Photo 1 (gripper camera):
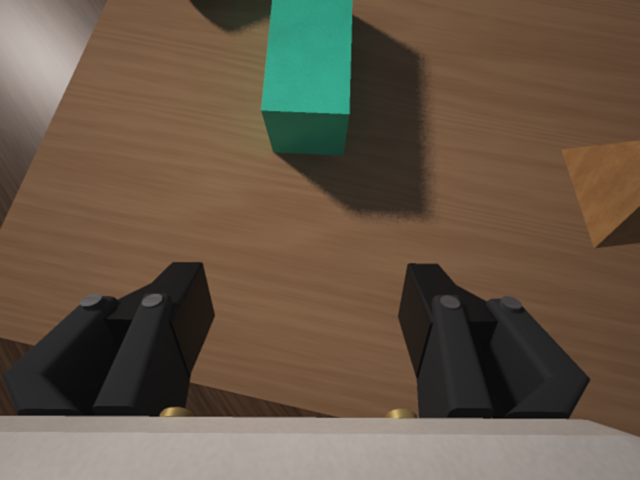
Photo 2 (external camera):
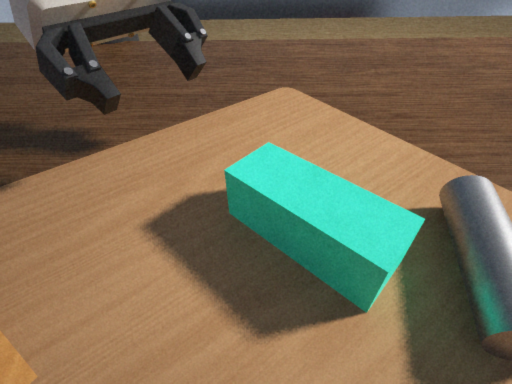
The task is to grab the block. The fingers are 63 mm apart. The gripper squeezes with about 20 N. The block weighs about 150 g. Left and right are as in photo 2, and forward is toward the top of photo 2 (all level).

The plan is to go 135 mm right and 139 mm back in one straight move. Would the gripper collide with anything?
No
